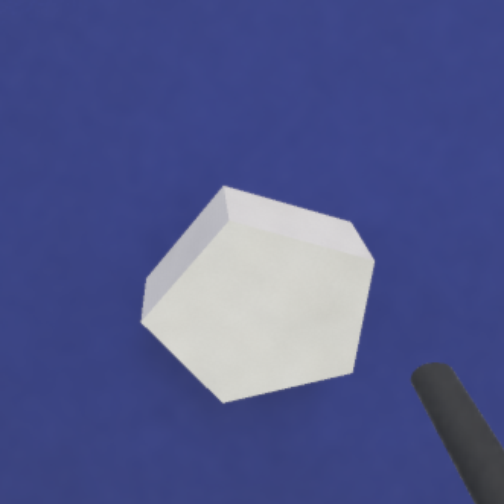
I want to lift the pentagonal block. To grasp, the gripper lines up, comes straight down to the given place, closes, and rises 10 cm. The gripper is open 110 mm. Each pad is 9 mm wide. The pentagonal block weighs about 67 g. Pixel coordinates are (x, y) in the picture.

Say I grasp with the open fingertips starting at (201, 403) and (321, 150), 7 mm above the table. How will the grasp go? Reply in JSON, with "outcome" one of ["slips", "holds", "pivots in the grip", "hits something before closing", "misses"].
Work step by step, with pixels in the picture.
Way in: clear.
The fingers overlap it by 15 mm from their tips.
Width at the pads: 67 mm
Once gripped, the pads press on it about 5° from head-on.
Weight: about 67 g
Center of mass: (258, 298), 4 mm horizontally from the middle of where it's gripped
The pads can hold that.
Answer: {"outcome": "holds"}
